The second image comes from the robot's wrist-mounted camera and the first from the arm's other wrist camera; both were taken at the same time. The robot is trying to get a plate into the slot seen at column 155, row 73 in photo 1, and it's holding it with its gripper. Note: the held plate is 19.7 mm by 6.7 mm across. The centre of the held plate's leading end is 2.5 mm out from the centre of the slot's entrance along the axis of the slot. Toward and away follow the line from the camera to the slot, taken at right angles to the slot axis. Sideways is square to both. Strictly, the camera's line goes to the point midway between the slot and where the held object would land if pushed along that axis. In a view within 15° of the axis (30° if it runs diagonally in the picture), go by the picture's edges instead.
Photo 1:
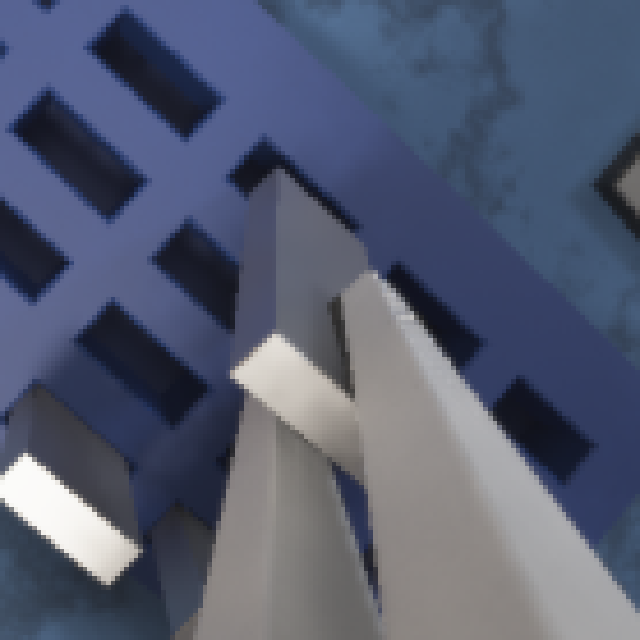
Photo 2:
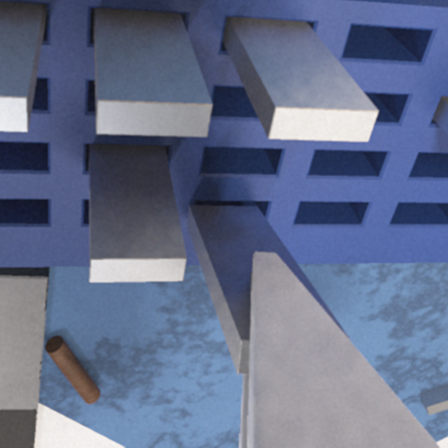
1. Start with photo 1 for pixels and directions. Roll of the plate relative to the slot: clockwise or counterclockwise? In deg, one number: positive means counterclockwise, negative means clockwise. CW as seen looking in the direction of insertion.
0
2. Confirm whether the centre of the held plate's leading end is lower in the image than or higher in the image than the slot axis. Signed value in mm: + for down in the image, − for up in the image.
24.1
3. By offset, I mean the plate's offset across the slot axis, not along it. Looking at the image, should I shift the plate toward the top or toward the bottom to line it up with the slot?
Shift it toward the top of the image.
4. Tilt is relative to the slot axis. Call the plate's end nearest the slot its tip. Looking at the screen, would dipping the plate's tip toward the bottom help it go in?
Yes
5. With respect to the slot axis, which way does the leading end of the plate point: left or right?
Right
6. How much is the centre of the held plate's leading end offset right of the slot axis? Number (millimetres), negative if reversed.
24.5
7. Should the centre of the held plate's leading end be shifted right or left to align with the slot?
Left
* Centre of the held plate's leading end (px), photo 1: (307, 220)
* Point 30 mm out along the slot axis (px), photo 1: (172, 50)
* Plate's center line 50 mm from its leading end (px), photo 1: (317, 347)
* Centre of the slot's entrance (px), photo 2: (332, 214)
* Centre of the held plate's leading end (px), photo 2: (222, 216)
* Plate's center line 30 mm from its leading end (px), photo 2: (246, 263)
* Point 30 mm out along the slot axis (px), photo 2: (372, 290)
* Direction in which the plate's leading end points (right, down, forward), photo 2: [-0.13, -0.25, 0.96]
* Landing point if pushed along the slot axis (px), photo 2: (220, 211)
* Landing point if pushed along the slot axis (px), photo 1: (304, 220)
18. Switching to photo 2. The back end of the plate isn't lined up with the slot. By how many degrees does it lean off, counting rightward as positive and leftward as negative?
+7°
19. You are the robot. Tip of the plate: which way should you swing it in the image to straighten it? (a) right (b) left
a
